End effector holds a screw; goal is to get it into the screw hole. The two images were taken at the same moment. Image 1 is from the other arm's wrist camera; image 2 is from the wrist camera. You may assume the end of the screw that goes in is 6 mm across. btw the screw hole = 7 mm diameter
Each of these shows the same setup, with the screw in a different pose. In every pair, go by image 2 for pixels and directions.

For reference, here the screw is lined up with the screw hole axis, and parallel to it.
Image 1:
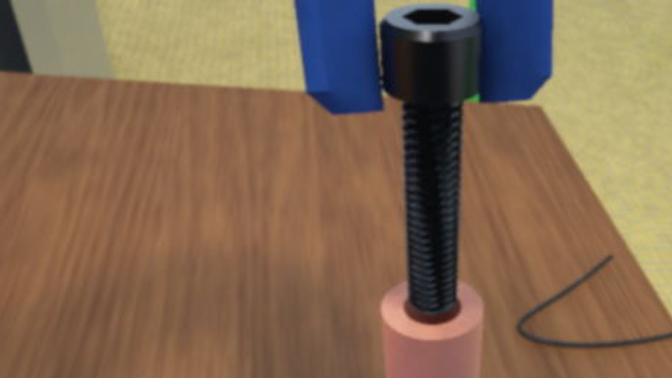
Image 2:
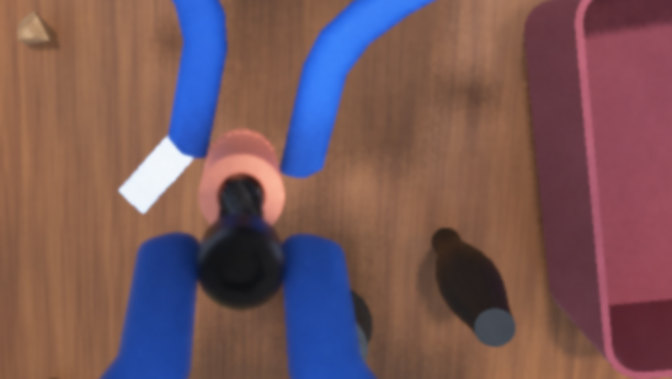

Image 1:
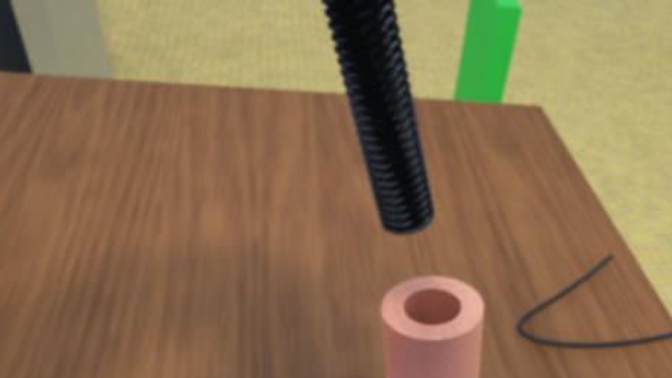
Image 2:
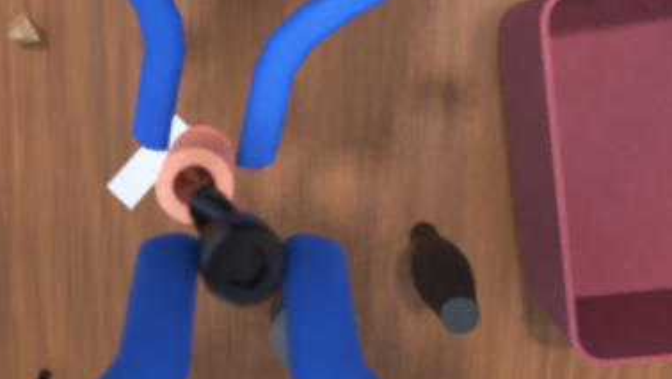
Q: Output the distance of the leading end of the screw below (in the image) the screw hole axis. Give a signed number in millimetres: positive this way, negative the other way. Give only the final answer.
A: -0.1

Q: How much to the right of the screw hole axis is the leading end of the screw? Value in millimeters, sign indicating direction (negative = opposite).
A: 2.7

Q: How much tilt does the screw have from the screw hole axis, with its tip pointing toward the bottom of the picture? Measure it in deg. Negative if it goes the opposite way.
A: 3

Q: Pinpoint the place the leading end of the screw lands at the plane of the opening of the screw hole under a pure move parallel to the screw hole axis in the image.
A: (211, 185)

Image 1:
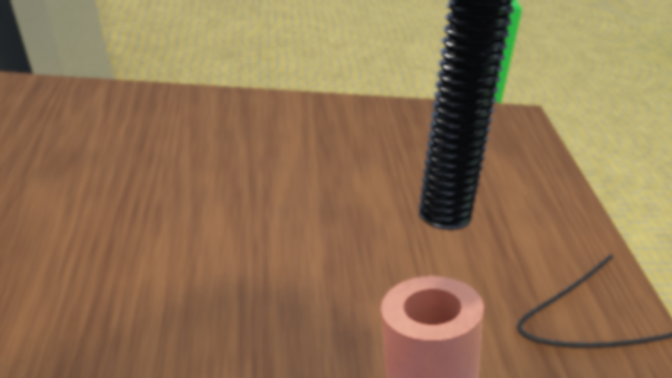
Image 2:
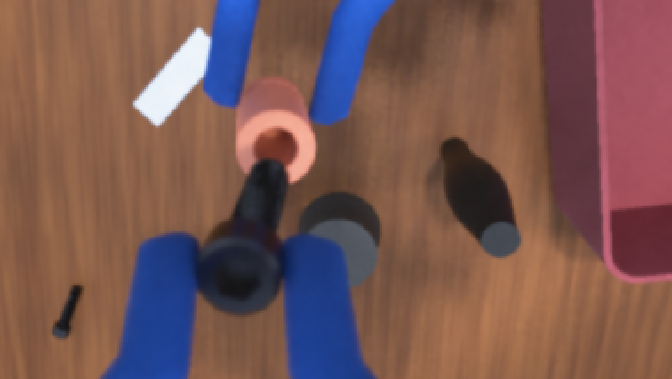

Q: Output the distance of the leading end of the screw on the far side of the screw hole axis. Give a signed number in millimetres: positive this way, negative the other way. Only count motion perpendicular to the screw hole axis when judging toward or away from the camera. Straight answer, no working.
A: 0.1

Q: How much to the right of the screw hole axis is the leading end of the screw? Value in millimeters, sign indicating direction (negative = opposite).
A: -1.4

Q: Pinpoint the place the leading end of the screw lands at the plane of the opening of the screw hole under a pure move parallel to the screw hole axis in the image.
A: (266, 150)

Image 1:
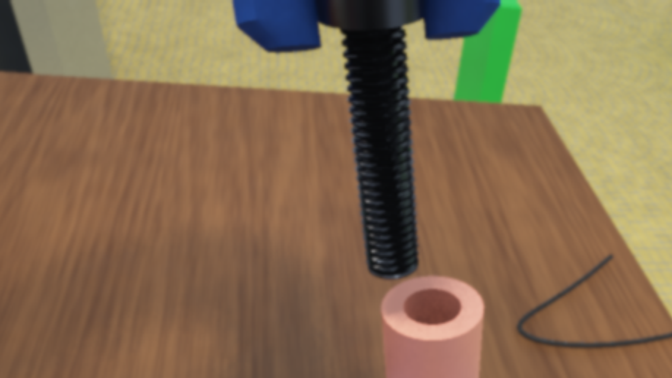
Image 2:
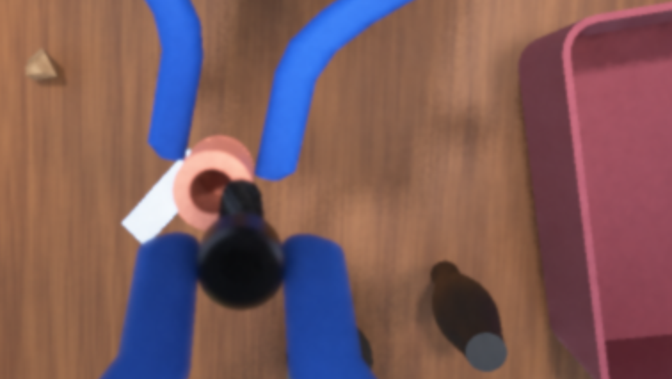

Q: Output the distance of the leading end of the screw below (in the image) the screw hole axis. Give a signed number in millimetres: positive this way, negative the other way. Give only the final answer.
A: -0.2

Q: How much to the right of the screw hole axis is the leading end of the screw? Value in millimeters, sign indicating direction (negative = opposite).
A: 4.5

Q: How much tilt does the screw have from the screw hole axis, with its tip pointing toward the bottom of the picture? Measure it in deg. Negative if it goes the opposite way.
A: -4

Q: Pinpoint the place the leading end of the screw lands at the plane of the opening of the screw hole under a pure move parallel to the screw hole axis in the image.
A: (242, 190)
